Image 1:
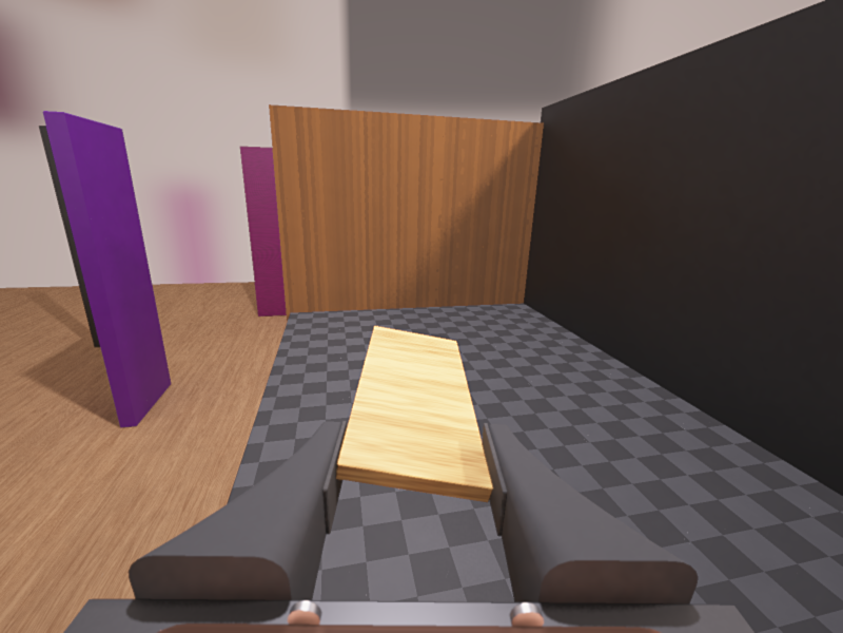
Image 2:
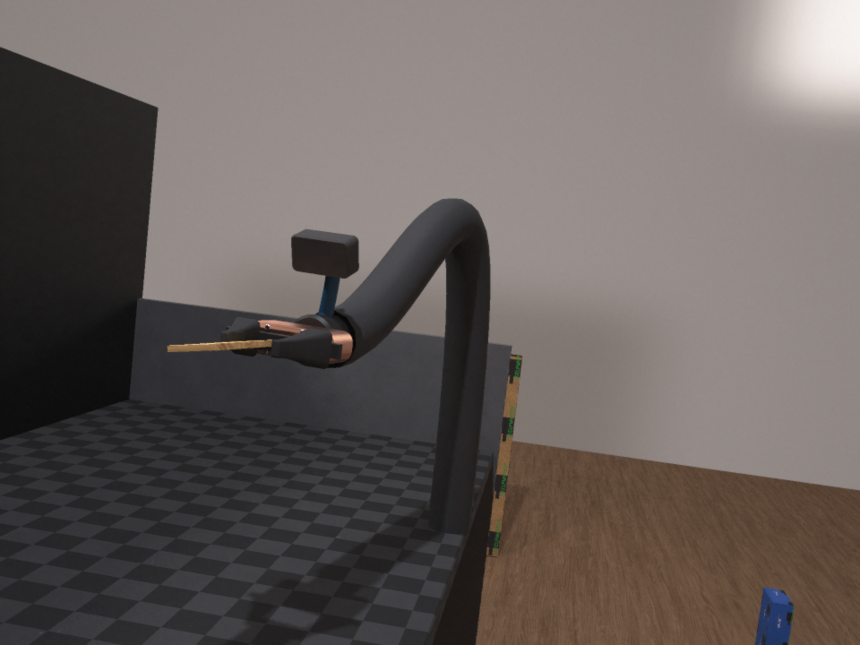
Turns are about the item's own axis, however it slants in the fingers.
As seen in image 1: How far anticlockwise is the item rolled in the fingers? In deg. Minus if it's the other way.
-10

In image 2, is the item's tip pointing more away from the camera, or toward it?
Toward
